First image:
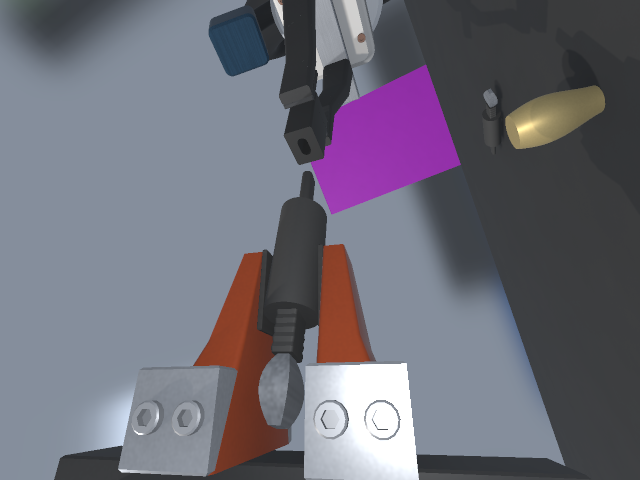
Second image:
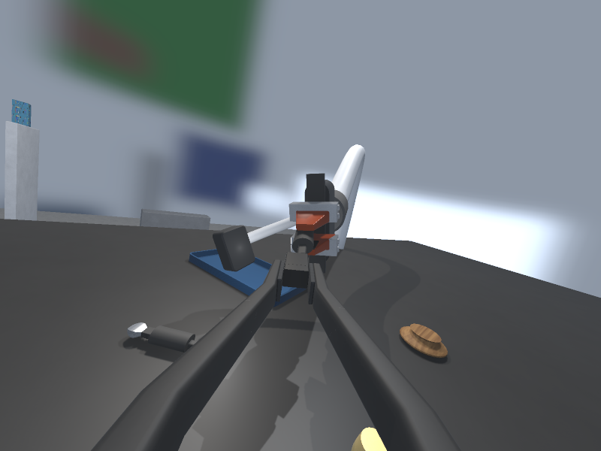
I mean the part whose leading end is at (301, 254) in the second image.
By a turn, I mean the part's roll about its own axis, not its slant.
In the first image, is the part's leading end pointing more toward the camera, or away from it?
Away
